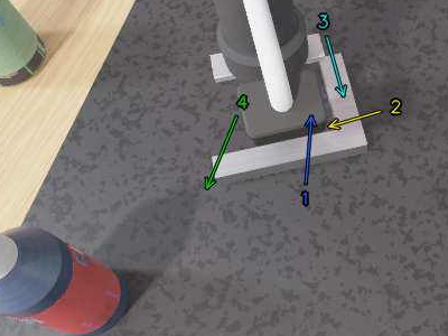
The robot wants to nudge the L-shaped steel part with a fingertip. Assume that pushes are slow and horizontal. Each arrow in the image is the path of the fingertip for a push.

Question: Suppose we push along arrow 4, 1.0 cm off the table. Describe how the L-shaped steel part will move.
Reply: It slides, and turns counterclockwise by about 10° (seen from above).
